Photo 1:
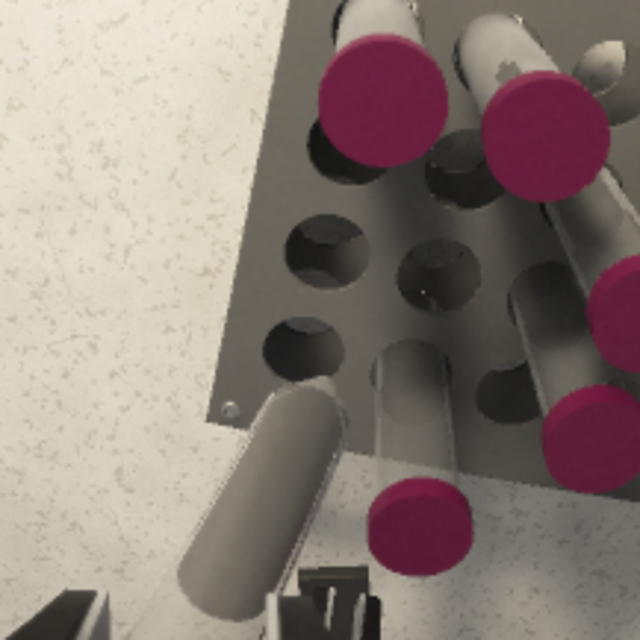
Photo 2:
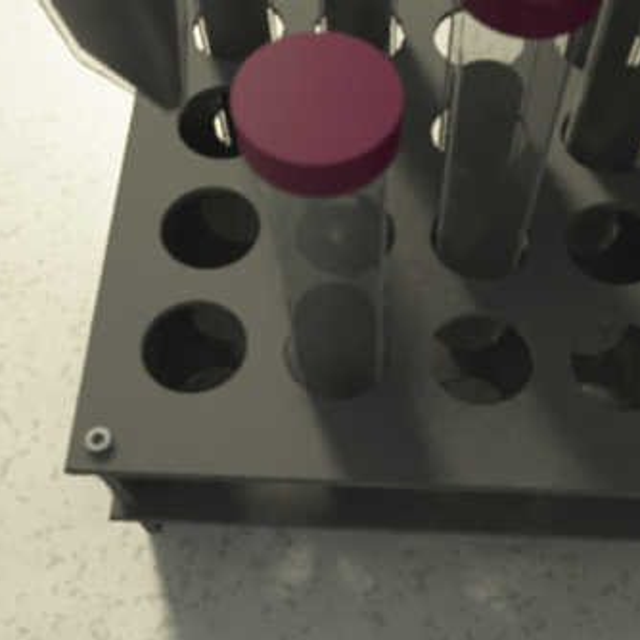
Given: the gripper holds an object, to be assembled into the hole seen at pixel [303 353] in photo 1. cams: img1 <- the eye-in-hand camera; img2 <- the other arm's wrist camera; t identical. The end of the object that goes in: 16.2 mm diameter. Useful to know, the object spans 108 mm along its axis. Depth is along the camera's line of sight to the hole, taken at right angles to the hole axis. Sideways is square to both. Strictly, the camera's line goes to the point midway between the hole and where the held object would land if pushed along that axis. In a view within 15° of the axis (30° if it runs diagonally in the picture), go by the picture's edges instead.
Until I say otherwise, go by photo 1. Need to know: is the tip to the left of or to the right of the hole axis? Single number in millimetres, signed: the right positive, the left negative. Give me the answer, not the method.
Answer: 4.9
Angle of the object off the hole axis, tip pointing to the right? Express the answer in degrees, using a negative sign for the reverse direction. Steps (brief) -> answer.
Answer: Tip at x=324, y=385
50 mm back along its center line: x=244, y=545
If it were straight, that would be at x=308, y=556
The difference has a component of 65.7 px to the left
At about 6.84 px/mm, that's 65.7 / 6.84 = 9.6 mm
Its rear end leans asin(9.6 / 50) = 11° that way, so its tip points to the right
=> 11
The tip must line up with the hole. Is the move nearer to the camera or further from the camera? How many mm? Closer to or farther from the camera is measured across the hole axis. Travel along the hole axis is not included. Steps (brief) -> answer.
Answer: Photo 1: tip at x=324, y=385, hole at x=303, y=353
Photo 2: tip at x=174, y=105, hole at x=194, y=345
Let g be the gap along the axis, d the offset away from photo 1's camera, and s the offset to the right in photo 1
s ≈ 4.9 mm
In photo 1 it looks 5.5 mm out along the axis: 0.48 g + 0.87 d - 0.02 s = 5.5
In photo 2 it looks 32.3 mm out along the axis: 0.52 g - 0.81 d - 0.28 s = 32.3
Solving: g = 40.2 mm, d = -15.8 mm
=> further, 15.8 mm
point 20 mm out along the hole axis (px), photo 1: x=297, y=397
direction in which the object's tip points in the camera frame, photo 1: [0.29, -0.33, 0.90]
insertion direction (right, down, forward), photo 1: [0.10, -0.35, 0.93]
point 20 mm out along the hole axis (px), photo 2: x=169, y=283
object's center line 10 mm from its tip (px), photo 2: x=142, y=49
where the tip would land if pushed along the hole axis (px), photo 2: x=221, y=268
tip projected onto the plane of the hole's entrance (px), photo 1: x=331, y=293
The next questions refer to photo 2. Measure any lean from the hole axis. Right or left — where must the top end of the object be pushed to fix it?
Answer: It must be pushed to the right.
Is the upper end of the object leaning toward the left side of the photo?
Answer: Yes
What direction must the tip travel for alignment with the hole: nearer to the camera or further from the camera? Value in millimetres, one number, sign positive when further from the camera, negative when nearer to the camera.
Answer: -14.0
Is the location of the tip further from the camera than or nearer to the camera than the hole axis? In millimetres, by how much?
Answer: further, 14.0 mm
